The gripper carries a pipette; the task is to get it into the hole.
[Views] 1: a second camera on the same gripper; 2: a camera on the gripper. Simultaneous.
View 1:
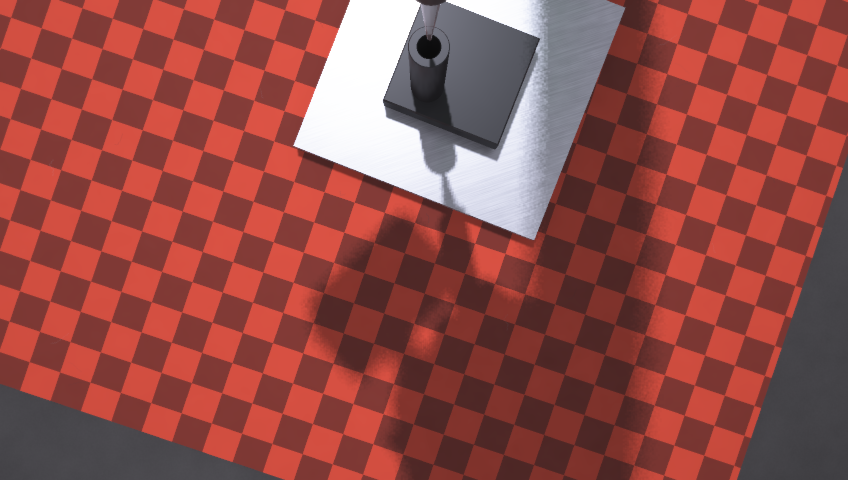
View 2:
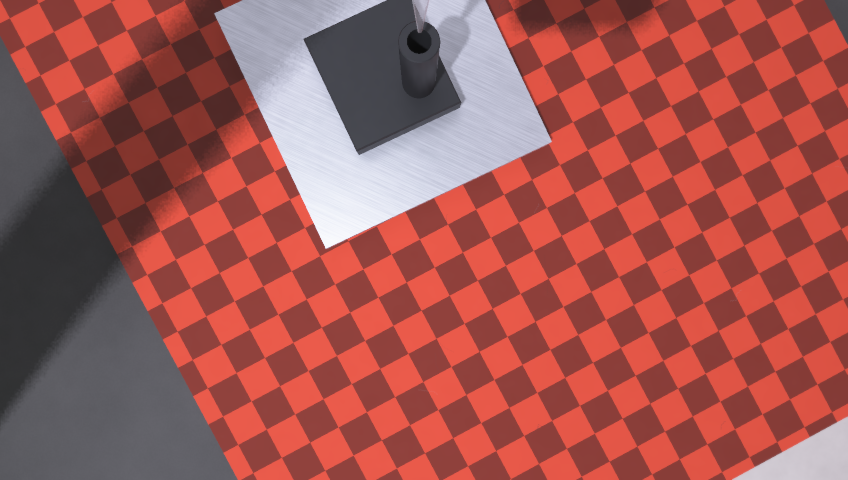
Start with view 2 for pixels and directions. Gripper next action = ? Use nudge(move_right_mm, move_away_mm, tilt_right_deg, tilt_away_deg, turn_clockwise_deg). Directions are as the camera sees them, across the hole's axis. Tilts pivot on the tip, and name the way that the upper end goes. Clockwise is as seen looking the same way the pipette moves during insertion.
nudge(-0.2, -0.3, 0, 0, 0)
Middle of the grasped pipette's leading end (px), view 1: (429, 38)
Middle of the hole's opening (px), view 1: (428, 46)
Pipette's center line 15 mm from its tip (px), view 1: (429, 18)
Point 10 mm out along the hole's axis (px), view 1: (429, 35)
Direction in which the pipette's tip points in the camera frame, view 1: [0.00, -0.01, 1.00]
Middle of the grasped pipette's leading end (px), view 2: (419, 30)
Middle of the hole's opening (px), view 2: (419, 41)
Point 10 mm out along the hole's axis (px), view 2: (419, 29)
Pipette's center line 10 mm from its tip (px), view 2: (420, 17)
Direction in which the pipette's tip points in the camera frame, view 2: [-0.02, 0.00, 1.00]
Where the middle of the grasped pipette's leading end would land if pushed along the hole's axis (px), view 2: (419, 40)
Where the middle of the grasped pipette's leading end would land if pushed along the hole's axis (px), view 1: (429, 47)

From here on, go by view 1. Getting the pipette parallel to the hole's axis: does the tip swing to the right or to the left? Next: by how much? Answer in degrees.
0 degrees
